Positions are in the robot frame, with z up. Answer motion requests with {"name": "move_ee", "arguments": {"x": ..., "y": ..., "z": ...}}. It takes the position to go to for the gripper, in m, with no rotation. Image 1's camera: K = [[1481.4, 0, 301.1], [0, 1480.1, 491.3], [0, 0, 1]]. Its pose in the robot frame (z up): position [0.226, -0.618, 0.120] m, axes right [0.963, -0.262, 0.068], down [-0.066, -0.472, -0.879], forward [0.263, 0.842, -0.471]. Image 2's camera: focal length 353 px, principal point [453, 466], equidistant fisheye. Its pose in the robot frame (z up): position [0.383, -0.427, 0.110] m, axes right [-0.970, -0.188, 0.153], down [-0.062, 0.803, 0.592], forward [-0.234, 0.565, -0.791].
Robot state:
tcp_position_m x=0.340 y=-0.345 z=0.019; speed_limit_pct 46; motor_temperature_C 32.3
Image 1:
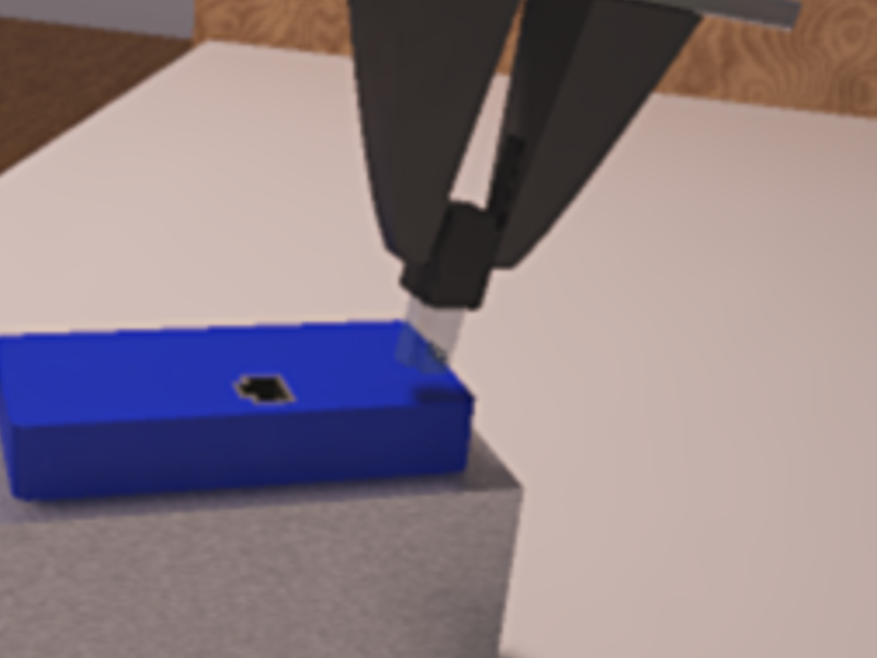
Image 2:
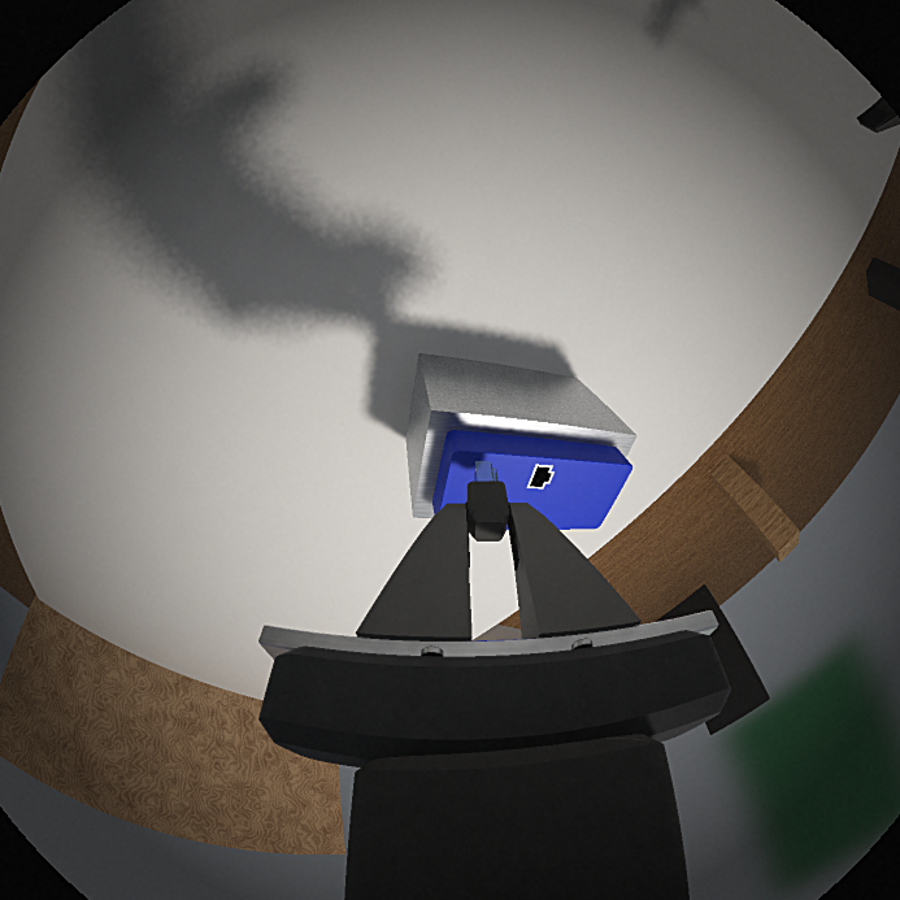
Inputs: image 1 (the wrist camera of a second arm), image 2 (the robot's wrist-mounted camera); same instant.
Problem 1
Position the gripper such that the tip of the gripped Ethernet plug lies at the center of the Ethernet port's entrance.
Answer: {"name": "move_ee", "arguments": {"x": 0.308, "y": -0.339, "z": 0.012}}

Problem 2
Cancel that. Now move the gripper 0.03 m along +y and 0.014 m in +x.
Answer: {"name": "move_ee", "arguments": {"x": 0.354, "y": -0.315, "z": 0.019}}
